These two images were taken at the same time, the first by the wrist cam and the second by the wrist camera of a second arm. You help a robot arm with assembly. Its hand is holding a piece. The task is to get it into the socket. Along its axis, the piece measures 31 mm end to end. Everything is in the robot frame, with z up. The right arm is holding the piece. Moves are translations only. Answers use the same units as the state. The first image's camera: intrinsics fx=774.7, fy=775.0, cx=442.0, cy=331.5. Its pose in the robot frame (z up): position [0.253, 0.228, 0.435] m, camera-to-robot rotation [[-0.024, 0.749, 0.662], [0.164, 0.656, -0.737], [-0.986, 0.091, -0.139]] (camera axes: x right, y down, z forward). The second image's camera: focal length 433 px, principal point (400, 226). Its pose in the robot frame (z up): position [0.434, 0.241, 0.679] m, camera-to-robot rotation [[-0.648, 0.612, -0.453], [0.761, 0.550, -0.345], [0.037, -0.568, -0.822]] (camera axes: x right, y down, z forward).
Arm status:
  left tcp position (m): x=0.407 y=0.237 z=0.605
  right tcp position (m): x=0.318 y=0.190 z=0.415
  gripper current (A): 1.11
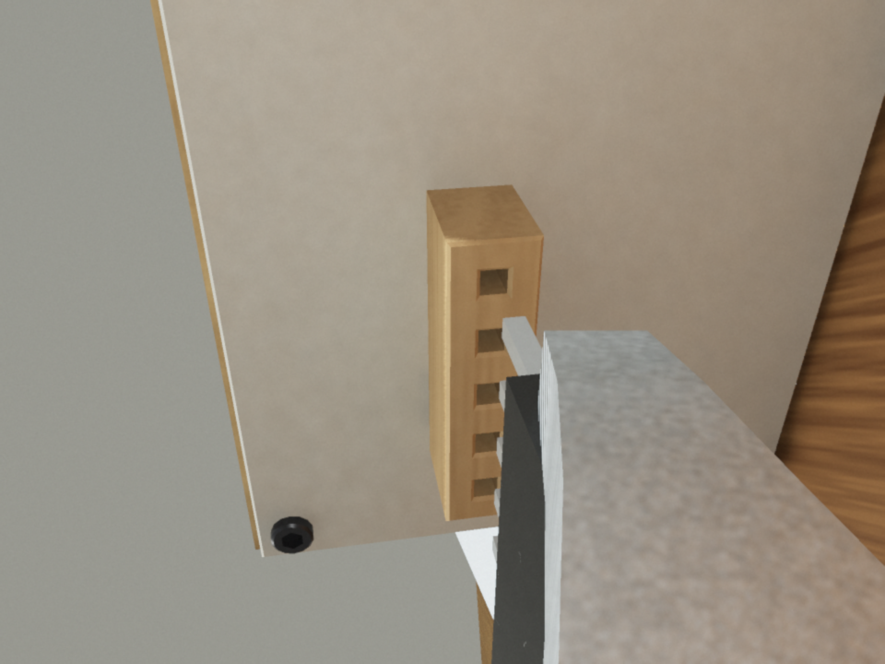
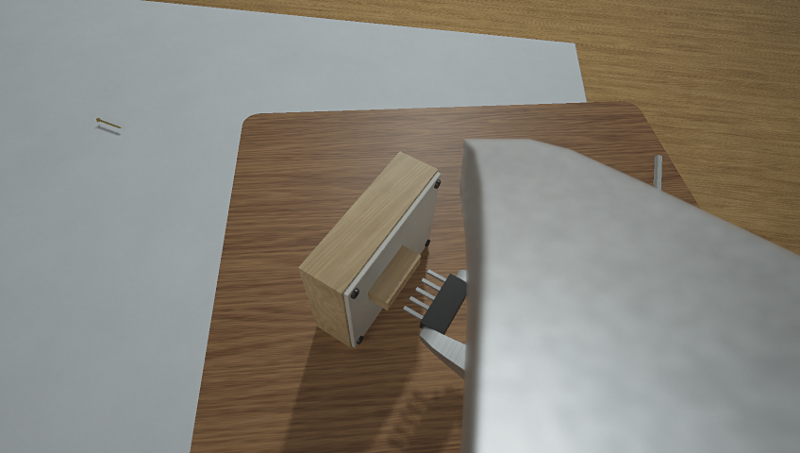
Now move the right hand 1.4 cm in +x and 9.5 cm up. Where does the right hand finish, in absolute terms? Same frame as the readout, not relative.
x=0.332 y=0.190 z=0.510
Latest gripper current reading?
1.11 A
